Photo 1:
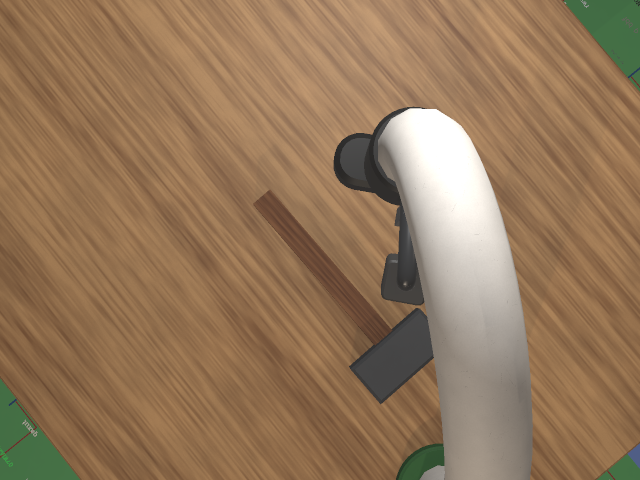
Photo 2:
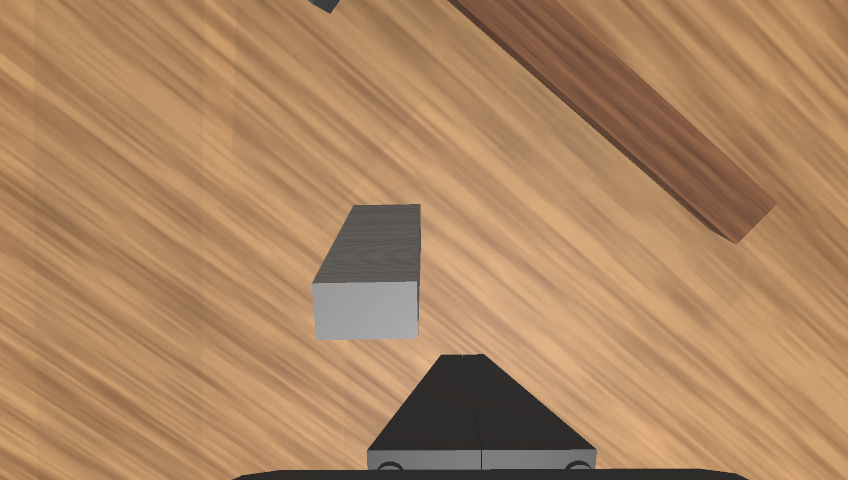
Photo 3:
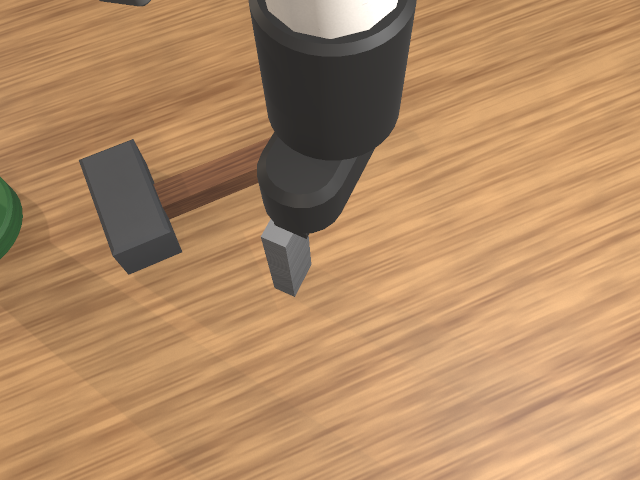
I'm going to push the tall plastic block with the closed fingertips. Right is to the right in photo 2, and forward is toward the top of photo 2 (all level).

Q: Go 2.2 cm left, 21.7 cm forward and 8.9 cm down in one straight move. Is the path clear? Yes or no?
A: No
